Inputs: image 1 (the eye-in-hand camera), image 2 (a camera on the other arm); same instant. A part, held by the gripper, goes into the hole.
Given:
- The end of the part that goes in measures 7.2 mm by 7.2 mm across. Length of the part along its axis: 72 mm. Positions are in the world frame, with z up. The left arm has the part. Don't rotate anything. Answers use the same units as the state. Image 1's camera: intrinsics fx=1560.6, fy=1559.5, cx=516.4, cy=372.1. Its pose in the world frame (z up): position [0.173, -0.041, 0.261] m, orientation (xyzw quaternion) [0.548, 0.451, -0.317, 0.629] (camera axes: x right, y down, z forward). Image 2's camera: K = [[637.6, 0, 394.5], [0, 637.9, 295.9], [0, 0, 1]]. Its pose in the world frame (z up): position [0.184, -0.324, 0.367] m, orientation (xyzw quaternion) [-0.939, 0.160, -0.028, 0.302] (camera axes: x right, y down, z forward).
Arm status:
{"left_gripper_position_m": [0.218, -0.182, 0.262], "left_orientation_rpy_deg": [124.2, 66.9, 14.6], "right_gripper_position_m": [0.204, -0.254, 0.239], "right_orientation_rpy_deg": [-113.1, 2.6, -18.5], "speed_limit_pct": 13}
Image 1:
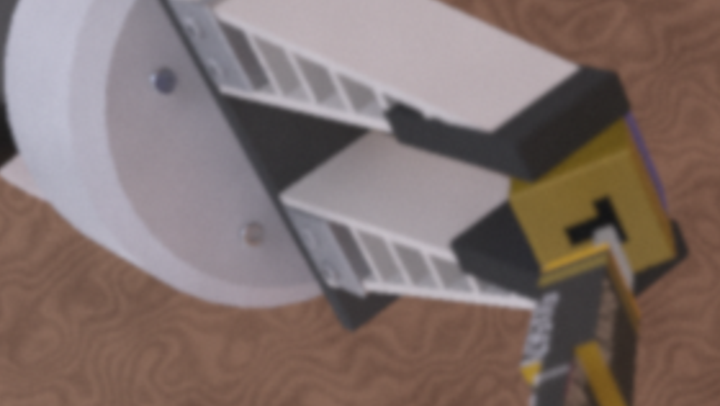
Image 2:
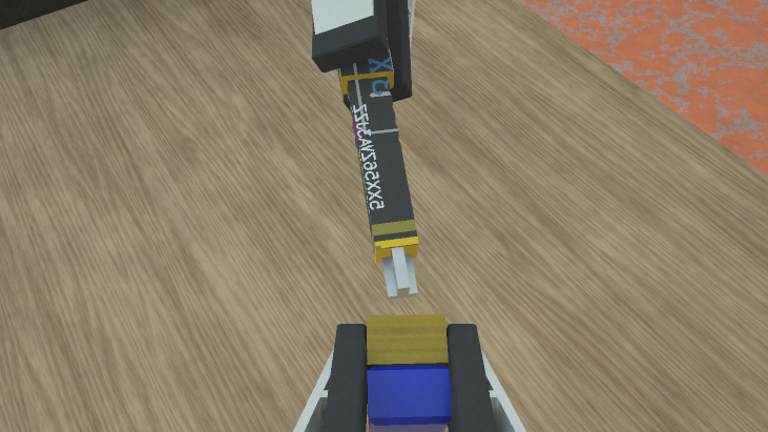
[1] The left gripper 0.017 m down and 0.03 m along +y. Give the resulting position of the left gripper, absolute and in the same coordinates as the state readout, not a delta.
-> [0.218, -0.152, 0.245]

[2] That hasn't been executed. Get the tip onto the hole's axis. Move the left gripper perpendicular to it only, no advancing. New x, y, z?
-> [0.218, -0.182, 0.262]
